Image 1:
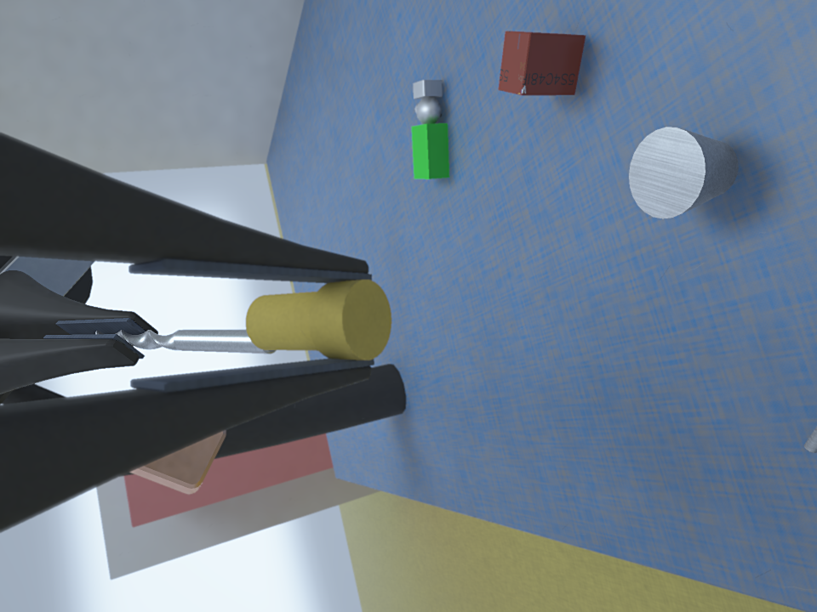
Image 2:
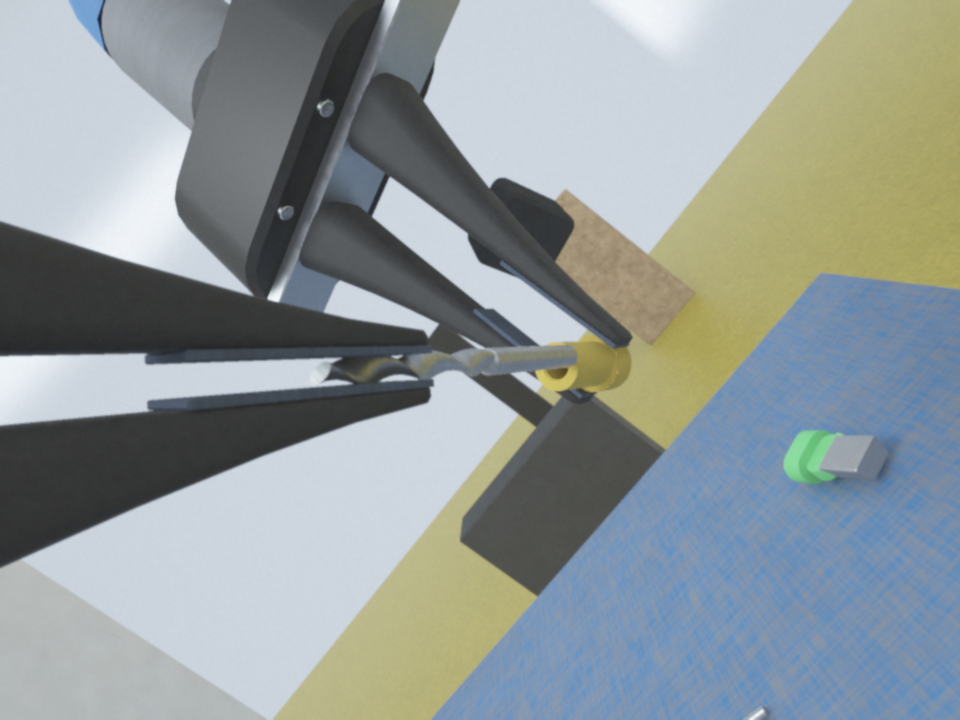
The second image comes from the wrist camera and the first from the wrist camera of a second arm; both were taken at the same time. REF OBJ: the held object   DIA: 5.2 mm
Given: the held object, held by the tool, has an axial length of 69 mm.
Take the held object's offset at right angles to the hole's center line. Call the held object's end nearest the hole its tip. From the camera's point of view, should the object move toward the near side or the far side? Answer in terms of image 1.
Toward the near side.
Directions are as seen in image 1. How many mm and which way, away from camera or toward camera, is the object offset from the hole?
1.5 mm away from the camera.
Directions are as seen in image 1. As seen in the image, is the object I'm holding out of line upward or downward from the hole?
downward
